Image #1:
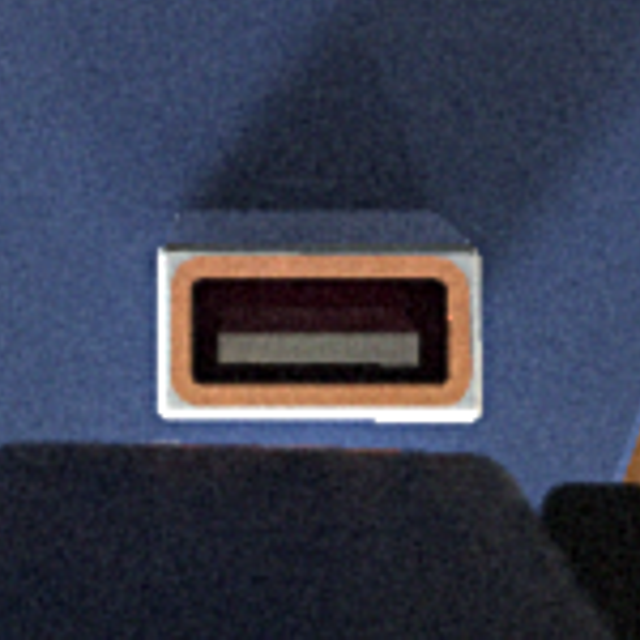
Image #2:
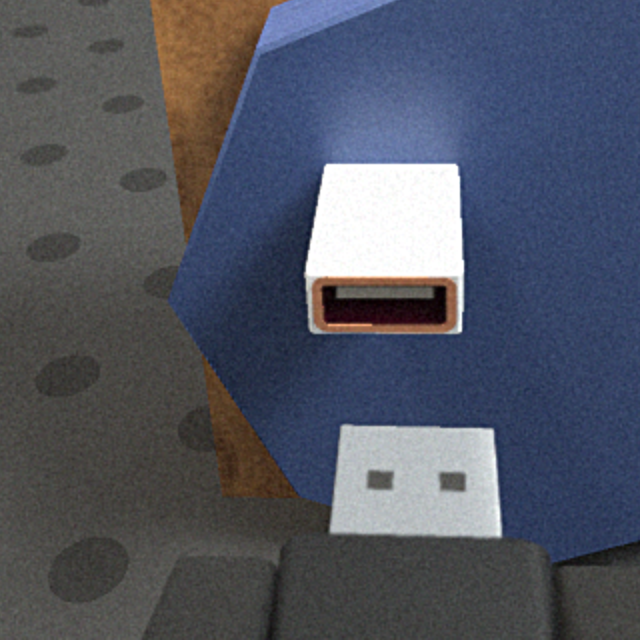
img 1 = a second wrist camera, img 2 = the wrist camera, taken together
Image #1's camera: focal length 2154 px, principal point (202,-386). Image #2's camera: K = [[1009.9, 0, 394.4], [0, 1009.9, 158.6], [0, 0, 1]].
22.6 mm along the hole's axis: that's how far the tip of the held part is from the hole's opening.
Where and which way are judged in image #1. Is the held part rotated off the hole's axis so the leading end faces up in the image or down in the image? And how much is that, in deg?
0°
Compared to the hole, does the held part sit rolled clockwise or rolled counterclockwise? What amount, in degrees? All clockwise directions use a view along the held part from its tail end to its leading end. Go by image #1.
Clockwise, 1°
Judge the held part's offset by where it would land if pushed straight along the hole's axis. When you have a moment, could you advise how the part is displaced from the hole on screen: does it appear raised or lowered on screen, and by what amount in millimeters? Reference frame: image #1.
Lowered, 3.5 mm
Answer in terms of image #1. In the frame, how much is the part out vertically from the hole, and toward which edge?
3.5 mm, toward the bottom edge
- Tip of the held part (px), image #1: (245,506)
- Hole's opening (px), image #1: (319,331)
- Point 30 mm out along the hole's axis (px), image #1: (346,443)
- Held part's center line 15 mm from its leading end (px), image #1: (243,607)
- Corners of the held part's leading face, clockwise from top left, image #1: (88,439), (404,447), (403,574), (84,565)
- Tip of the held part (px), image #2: (416,445)
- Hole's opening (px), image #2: (384,304)
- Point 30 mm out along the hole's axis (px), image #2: (368,553)
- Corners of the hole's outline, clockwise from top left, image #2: (320,284), (447,284), (446,324), (323,324)
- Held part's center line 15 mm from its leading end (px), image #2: (414,613)
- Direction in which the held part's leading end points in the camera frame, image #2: [0.03, -0.49, 0.87]
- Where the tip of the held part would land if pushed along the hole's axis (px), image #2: (419,276)
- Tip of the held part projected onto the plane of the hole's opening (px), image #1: (246,408)
